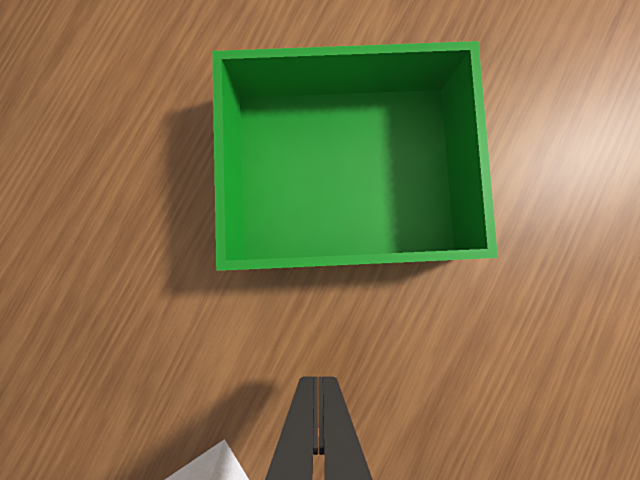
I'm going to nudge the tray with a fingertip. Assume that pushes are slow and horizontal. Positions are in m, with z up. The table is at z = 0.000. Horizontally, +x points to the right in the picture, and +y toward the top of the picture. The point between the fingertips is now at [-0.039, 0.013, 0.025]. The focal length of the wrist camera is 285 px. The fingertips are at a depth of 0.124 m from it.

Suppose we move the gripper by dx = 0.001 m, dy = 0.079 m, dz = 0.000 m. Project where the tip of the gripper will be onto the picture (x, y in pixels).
[321, 200]

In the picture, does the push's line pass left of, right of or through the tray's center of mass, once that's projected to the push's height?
Left of it

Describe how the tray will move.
It slides, and turns clockwise by about 5° (seen from above).
